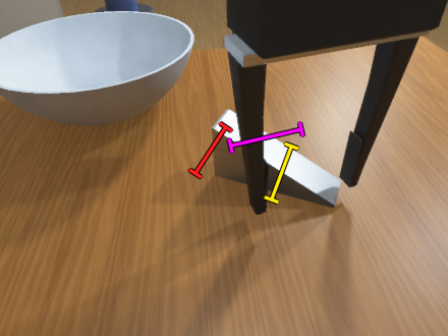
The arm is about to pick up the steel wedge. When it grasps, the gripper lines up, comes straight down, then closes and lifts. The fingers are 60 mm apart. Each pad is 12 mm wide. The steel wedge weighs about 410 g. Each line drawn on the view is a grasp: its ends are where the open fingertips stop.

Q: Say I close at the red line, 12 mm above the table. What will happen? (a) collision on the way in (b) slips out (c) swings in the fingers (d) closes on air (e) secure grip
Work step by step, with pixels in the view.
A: Open fingertips: (195, 173) and (225, 127)
Way in: clear.
Between the pads: nothing. They close 2 mm to the side of it.
Answer: d
